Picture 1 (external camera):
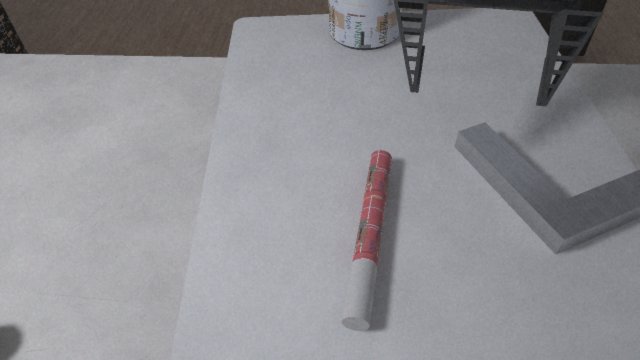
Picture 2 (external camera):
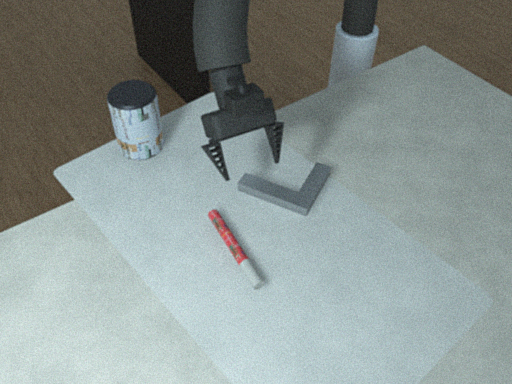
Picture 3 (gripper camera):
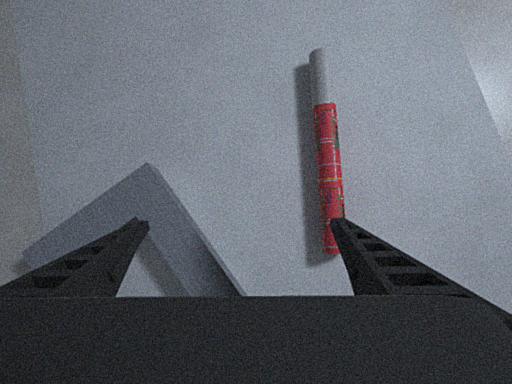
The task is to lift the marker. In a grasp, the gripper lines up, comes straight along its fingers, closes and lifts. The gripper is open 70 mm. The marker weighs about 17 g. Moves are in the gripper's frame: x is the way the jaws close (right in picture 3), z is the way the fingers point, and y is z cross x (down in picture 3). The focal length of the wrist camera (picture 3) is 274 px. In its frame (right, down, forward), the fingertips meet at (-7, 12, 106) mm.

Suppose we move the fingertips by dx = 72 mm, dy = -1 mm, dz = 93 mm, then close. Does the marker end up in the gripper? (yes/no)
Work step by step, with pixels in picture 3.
Open fingertips: (303, 145) and (407, 143)
Their height above the table: 10 mm
Way in: clear.
The fingers overlap it by 9 mm from their tips.
Width at the pads: 15 mm
Once gripped, the pads press on it about 15° from head-on.
Weight: about 17 g
Center of mass: (327, 148)
The pads can hold that.
Answer: yes
